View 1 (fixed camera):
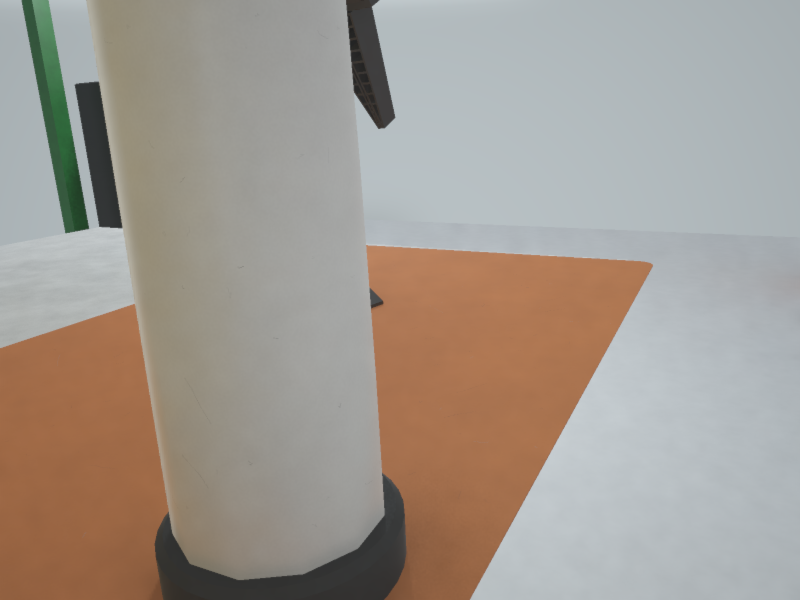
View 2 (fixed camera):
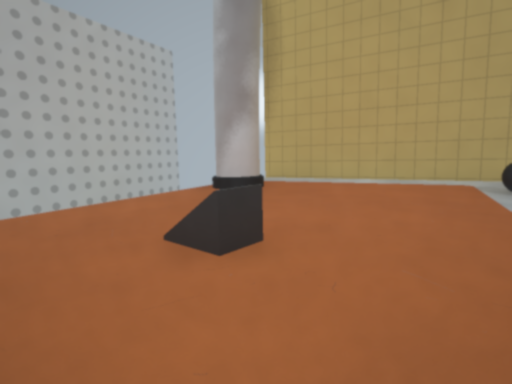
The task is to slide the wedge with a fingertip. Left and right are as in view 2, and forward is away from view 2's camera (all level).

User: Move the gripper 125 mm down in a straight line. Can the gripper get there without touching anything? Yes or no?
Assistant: Yes
